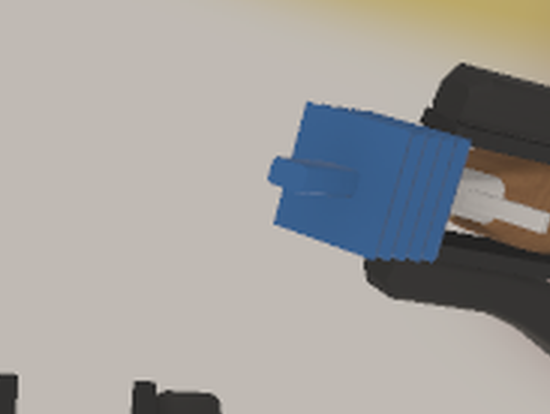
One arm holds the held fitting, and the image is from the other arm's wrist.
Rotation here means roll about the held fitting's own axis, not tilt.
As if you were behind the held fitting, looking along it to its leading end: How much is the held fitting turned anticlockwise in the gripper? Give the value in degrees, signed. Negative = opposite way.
-8
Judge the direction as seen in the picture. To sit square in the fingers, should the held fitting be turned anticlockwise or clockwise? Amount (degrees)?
Clockwise, 8°
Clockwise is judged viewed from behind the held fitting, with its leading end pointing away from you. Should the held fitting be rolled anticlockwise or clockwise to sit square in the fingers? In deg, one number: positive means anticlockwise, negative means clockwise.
8
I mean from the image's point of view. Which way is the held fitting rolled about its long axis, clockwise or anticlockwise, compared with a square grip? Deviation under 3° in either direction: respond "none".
Anticlockwise
